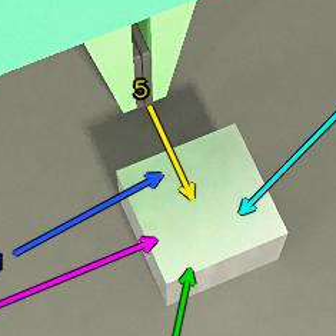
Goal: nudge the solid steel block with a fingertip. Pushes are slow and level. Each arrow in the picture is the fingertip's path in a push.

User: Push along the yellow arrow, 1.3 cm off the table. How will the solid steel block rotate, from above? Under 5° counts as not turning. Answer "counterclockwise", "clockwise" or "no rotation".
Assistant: no rotation
